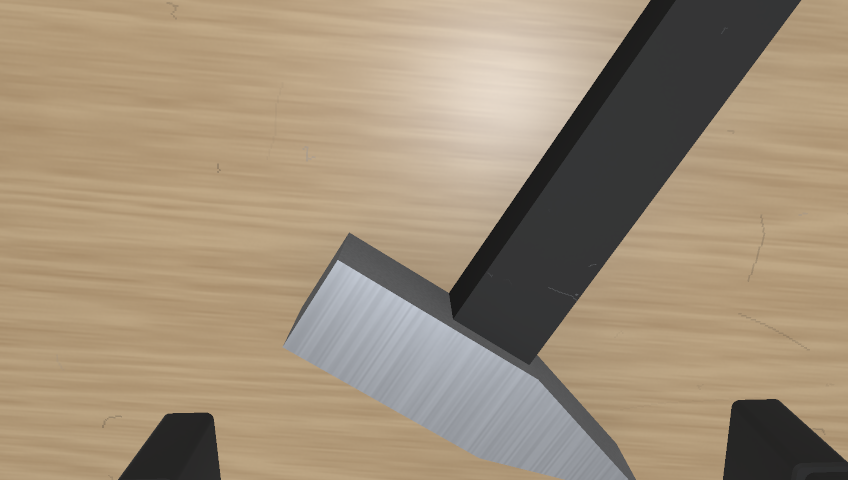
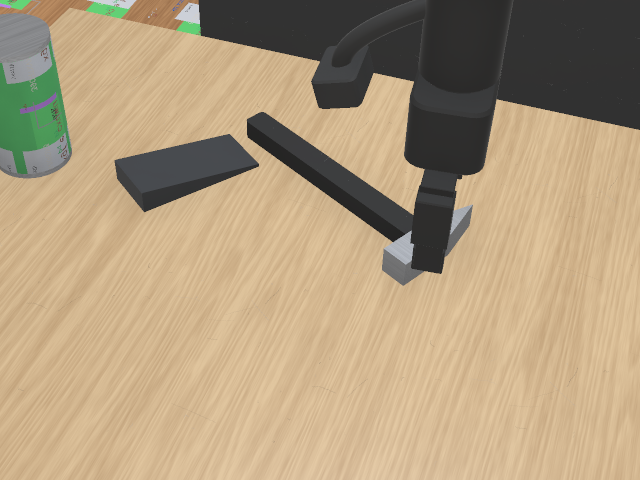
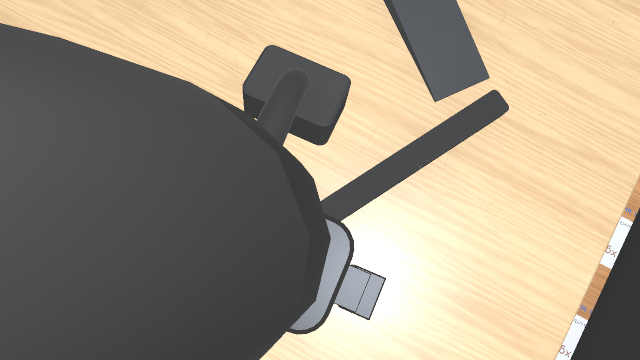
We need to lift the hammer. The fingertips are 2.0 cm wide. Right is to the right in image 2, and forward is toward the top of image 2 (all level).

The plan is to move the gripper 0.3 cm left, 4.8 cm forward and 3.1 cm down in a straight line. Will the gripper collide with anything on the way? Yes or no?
Yes
